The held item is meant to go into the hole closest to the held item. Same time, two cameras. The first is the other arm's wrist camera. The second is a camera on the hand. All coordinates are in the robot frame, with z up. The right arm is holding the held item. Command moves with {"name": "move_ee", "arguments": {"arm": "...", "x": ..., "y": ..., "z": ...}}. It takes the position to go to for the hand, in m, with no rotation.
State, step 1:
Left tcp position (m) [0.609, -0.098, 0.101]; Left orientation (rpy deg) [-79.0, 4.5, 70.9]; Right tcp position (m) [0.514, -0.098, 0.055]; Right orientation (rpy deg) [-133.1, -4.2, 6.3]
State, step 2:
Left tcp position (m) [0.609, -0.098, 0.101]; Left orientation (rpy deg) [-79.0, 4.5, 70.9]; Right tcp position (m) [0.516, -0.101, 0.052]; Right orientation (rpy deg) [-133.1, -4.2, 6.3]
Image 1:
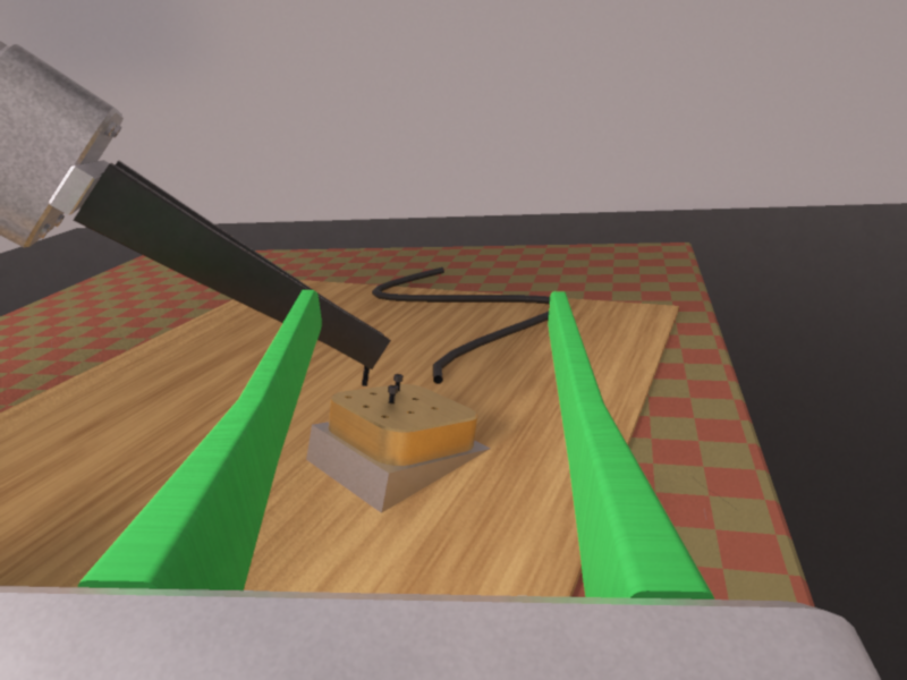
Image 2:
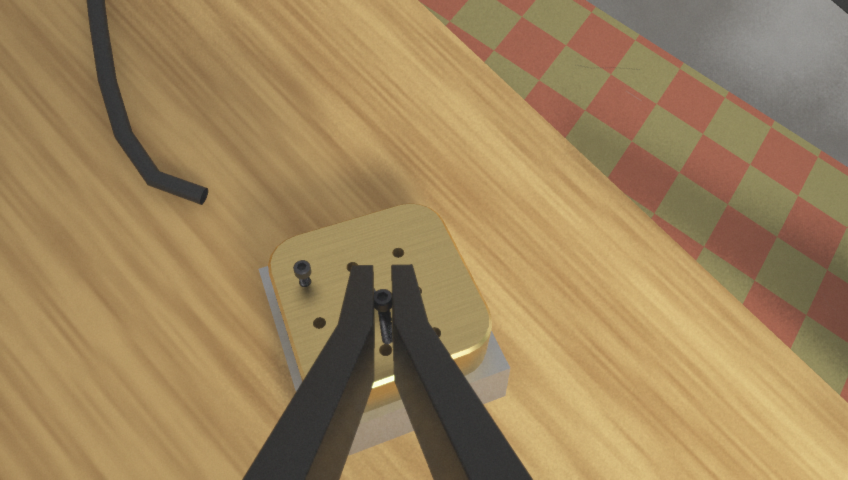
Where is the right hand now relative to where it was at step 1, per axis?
[0.002, -0.003, -0.003]

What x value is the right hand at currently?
0.516
